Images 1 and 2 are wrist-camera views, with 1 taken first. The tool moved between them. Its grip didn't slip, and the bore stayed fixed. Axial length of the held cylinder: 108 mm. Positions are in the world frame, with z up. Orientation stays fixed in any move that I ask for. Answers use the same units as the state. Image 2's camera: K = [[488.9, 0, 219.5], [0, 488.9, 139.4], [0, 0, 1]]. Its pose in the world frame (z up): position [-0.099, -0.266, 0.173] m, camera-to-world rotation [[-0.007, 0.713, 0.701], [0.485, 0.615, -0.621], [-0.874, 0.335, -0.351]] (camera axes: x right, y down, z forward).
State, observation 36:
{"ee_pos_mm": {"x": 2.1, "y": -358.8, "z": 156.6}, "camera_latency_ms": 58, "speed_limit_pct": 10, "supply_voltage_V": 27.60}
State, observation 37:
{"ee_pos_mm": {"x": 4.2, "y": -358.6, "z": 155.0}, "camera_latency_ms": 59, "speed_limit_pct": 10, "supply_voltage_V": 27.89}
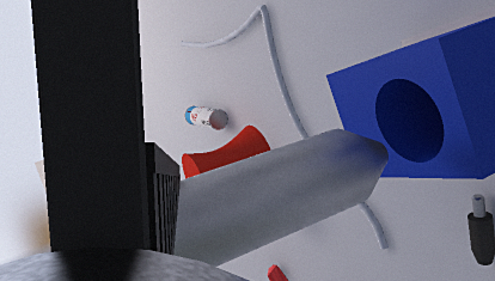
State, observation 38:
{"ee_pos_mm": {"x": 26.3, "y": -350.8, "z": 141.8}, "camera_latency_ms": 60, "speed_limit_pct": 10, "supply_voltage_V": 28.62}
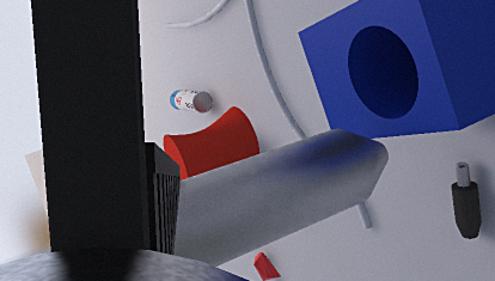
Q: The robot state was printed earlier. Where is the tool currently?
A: {"x": 26.3, "y": -350.8, "z": 141.8}
